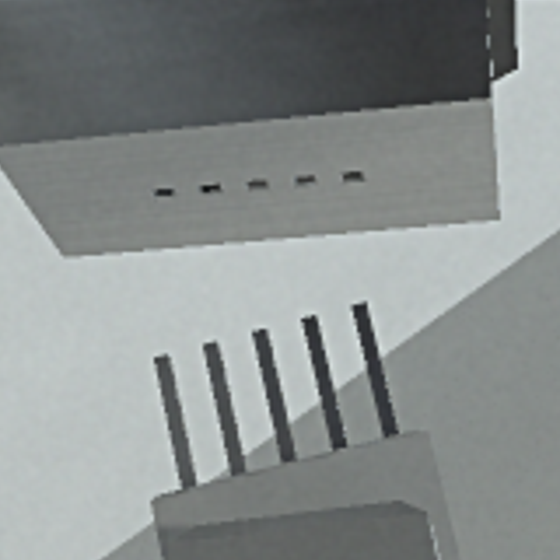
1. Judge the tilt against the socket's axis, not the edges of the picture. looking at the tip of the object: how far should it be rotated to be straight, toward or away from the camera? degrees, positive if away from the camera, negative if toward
-2°

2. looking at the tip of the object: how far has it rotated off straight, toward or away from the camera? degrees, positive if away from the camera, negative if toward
+2°

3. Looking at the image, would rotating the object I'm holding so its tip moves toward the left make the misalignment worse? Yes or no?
Yes

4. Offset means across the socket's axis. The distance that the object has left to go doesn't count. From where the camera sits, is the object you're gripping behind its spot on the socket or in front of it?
In front
